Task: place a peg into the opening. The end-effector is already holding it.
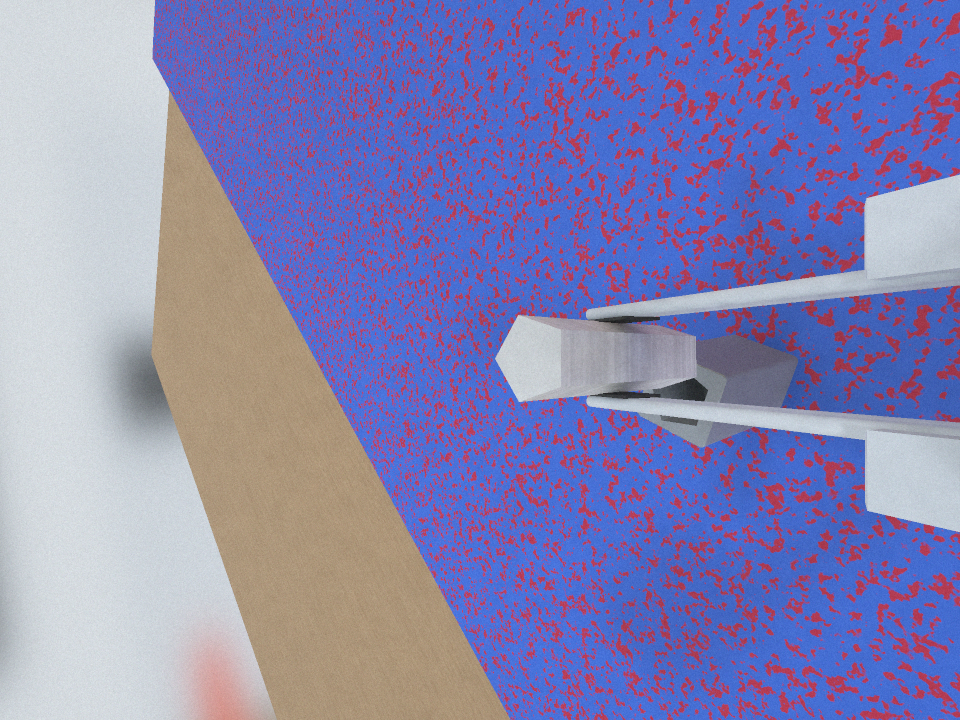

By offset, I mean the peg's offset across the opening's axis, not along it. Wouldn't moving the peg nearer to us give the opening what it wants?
No
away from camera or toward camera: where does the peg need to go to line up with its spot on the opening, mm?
away from camera, 9.4 mm
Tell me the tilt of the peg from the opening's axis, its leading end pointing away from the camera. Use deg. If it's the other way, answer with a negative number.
8
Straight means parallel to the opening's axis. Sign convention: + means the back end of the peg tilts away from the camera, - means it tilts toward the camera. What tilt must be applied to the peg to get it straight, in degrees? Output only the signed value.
+8
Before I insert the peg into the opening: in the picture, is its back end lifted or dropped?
Lifted
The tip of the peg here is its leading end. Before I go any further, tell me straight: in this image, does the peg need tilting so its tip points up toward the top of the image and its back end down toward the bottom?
Yes
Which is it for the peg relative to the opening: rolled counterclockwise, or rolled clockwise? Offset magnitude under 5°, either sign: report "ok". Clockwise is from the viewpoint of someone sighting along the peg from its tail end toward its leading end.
counterclockwise
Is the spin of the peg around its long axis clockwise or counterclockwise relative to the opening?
counterclockwise
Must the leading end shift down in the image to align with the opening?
yes
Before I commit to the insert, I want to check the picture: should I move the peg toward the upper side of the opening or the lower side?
Move it toward the lower side in the picture.
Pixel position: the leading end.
(669, 357)
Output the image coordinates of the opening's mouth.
(678, 397)
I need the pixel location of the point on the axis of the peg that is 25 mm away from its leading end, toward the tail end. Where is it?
(634, 357)
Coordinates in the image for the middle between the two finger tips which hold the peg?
(601, 357)
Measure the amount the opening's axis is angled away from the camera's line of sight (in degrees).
33°
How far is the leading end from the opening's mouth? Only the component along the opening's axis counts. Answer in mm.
13.3 mm
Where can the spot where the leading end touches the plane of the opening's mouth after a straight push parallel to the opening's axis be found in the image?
(690, 352)
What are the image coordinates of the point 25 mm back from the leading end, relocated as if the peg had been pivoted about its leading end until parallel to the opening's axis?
(625, 365)
